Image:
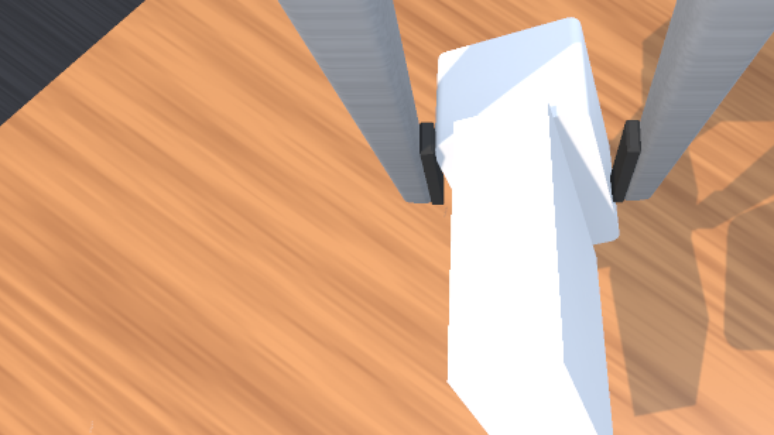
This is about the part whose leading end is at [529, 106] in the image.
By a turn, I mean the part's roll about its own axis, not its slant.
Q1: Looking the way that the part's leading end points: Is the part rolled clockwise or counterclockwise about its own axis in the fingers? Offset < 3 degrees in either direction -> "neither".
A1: counterclockwise
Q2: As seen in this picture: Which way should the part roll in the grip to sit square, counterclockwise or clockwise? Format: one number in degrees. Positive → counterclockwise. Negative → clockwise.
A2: -16.6
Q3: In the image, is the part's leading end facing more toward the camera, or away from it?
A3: away
